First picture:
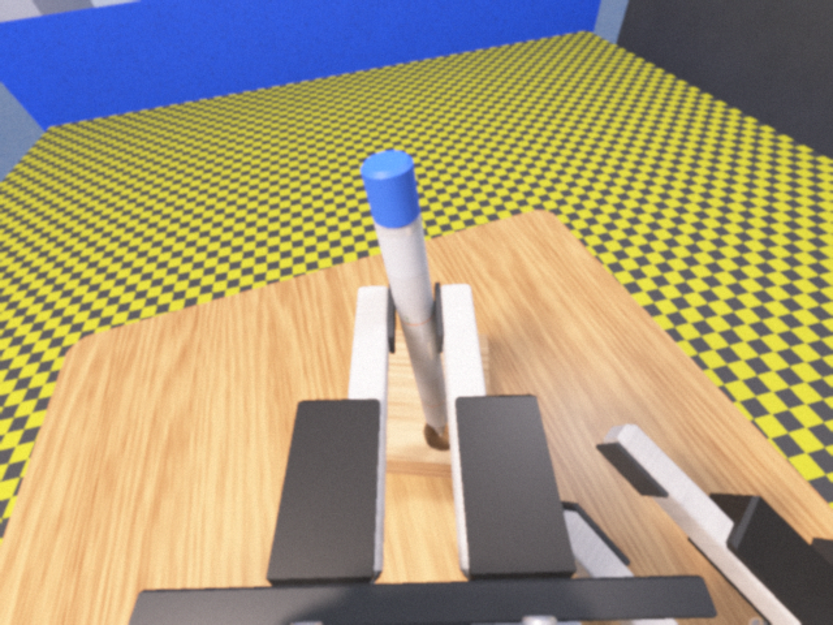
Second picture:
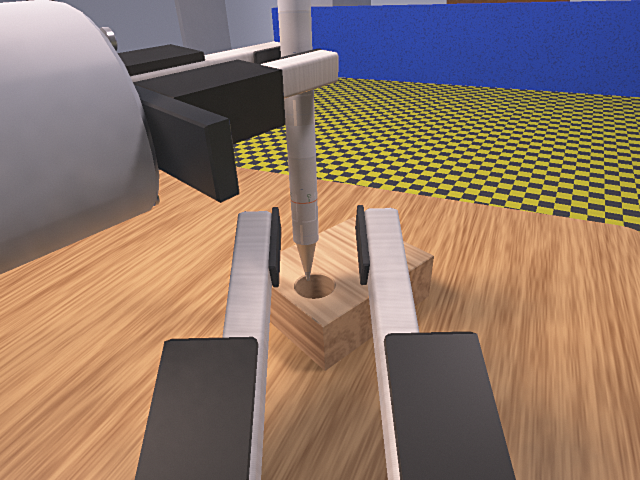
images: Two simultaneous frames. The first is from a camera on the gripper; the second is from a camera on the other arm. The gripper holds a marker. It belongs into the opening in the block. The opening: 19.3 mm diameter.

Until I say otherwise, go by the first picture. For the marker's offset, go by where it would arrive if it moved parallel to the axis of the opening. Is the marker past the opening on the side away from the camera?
No

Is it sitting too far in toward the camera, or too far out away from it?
Too far in toward the camera

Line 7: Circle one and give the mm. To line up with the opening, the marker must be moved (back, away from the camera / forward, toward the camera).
Back, away from the camera, 4 mm

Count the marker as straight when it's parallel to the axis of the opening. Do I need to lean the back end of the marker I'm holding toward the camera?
Yes.

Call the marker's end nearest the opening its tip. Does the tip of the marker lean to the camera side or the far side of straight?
It leans to the camera side, by 4°.

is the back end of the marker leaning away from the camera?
yes

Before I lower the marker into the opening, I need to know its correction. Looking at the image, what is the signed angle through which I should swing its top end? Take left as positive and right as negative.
-3°

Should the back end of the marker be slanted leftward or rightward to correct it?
It should be slanted rightward.

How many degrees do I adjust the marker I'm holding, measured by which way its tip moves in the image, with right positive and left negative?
-3°
